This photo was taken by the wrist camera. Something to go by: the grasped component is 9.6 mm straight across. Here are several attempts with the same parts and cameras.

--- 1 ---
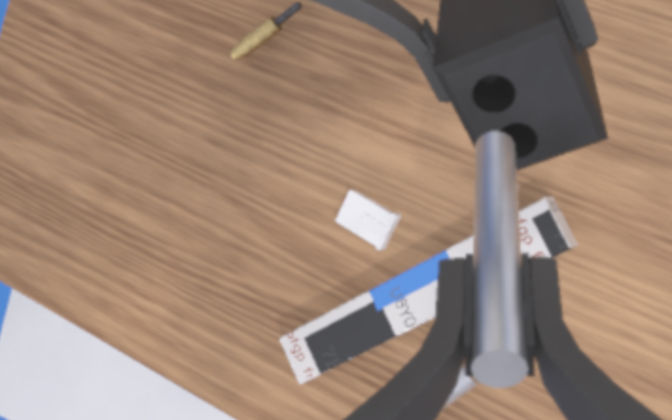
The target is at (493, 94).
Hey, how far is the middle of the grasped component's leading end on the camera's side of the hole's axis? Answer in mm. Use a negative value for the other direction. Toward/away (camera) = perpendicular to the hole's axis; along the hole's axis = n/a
0.0
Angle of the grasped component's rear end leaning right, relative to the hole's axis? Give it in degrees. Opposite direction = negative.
0.0
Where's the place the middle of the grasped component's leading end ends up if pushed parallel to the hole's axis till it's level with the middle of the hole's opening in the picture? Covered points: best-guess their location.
(493, 94)
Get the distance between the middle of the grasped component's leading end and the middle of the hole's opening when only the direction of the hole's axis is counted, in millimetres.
26.4 mm

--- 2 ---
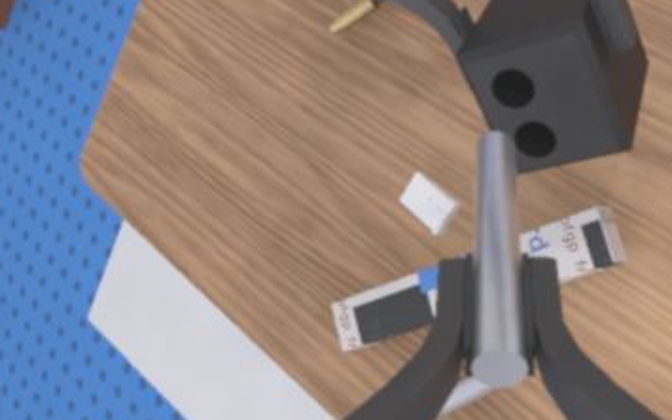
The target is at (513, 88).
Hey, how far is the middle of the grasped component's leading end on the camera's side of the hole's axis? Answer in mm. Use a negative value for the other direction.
-2.2
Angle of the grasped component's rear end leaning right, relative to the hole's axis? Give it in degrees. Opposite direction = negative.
13.4
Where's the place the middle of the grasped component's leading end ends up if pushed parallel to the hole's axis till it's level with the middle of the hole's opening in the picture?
(517, 98)
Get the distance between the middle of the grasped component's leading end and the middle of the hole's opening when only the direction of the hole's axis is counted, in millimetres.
24.8 mm

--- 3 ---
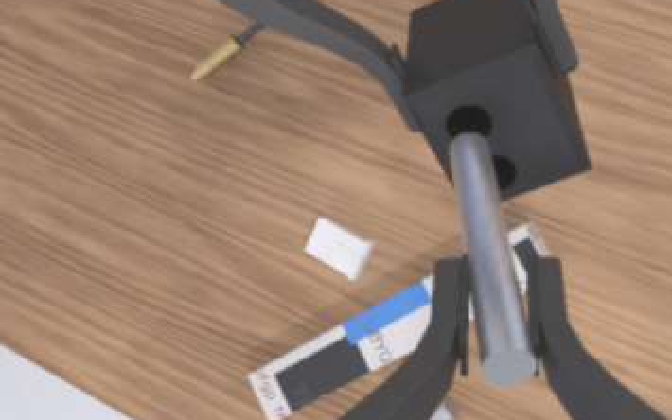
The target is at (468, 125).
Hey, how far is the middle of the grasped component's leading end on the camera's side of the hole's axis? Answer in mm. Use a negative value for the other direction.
-2.0
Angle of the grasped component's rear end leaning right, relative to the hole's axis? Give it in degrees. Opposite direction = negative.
4.5
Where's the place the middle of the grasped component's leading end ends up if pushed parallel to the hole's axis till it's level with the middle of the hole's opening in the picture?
(468, 131)
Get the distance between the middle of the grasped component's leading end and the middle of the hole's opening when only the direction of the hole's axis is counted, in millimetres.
8.2 mm

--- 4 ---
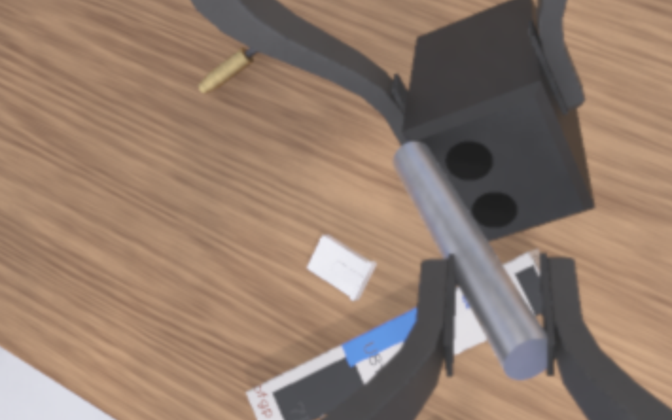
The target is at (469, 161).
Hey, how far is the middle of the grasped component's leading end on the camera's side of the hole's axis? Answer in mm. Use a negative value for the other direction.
0.6
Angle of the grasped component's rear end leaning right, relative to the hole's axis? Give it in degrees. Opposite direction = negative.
21.0
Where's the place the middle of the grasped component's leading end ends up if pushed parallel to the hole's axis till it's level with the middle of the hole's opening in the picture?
(412, 154)
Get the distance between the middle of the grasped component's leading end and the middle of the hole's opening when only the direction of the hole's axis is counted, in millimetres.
1.9 mm
